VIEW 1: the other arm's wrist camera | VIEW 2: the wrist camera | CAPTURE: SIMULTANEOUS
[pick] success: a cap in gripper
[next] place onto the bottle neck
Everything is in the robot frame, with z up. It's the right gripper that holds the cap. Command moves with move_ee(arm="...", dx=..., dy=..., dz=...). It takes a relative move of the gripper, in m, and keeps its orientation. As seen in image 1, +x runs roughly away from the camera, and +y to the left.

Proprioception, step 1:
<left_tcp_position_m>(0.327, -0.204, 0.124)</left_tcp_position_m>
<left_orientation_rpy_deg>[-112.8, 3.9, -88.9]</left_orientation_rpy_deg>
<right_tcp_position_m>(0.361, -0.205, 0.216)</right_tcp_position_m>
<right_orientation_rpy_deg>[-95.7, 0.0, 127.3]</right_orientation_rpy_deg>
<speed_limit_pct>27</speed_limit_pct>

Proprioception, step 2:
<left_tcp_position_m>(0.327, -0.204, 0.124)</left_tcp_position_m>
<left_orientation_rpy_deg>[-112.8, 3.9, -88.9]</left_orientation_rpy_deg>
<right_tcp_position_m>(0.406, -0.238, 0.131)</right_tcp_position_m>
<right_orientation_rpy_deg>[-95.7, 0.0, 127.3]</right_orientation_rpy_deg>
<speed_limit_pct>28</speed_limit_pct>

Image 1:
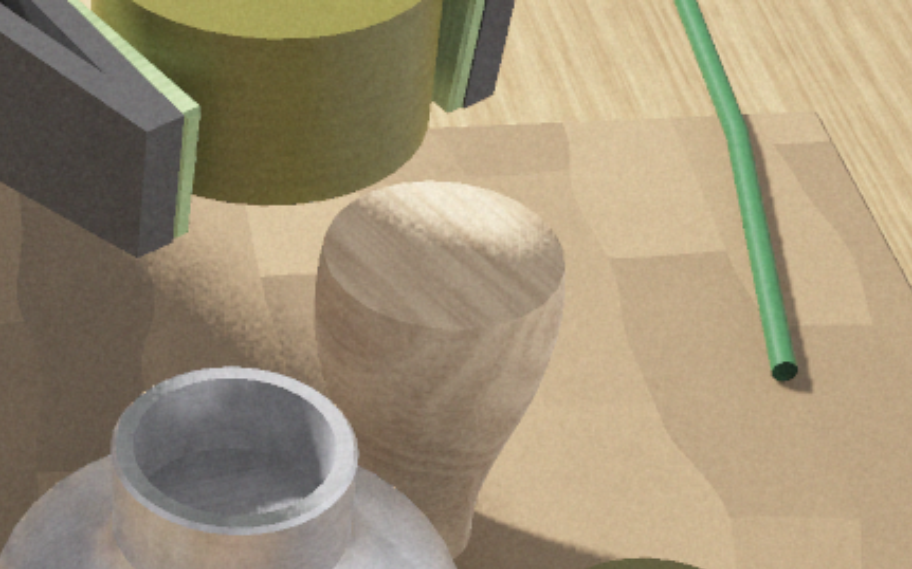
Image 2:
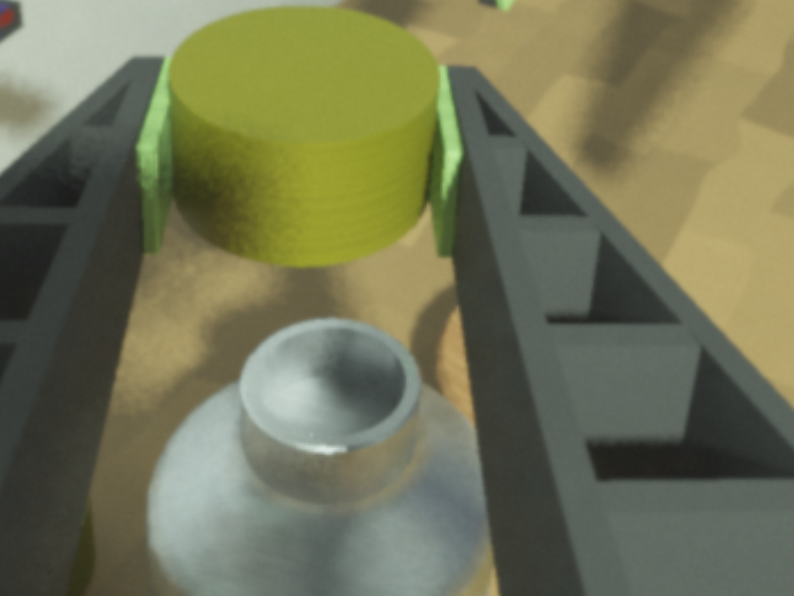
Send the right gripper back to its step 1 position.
move_ee(arm="right", dx=-0.045, dy=0.033, dz=0.085)

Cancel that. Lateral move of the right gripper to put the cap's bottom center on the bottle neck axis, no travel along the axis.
move_ee(arm="right", dx=-0.007, dy=0.002, dz=0.000)

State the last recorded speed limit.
28%
